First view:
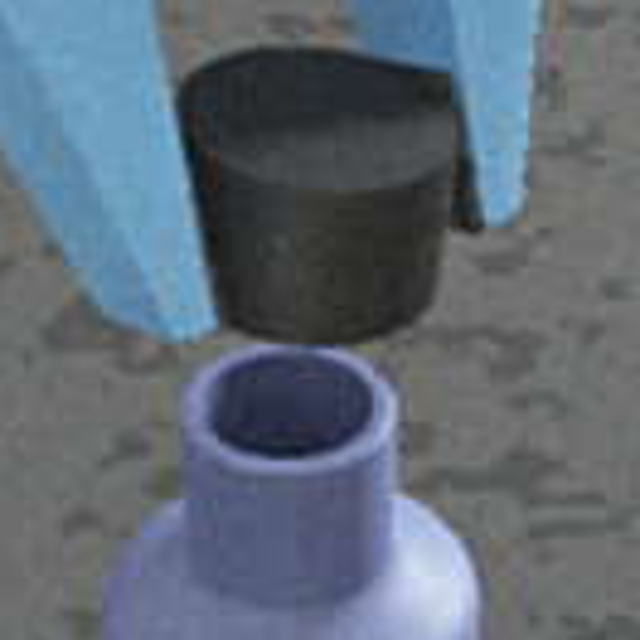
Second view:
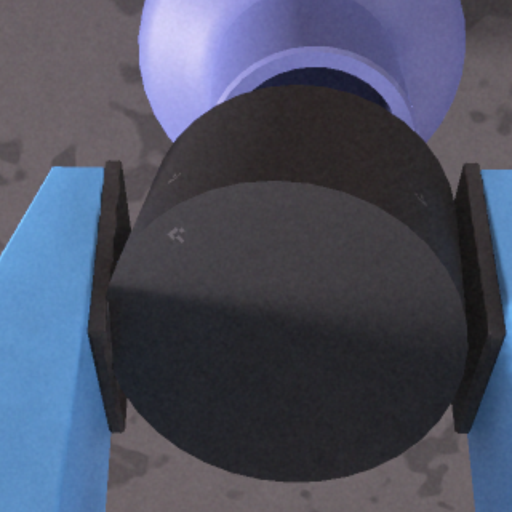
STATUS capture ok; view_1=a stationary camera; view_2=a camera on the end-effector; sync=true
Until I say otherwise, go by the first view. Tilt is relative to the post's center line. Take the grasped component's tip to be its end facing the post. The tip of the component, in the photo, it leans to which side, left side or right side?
left

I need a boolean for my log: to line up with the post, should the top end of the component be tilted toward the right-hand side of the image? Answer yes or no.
no

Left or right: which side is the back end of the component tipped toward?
Right

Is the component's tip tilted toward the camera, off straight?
Yes.

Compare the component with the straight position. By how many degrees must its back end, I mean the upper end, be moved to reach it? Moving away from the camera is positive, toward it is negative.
-3.2°

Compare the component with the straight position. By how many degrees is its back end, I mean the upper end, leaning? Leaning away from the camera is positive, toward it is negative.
+3.2°

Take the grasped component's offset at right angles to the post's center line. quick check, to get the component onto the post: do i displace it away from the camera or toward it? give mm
toward the camera, 0.8 mm

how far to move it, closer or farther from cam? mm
closer, 0.8 mm

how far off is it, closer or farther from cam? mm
farther, 0.8 mm

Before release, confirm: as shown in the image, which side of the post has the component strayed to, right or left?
Right

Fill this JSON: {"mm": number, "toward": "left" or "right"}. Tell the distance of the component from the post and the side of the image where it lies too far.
{"mm": 1.4, "toward": "right"}
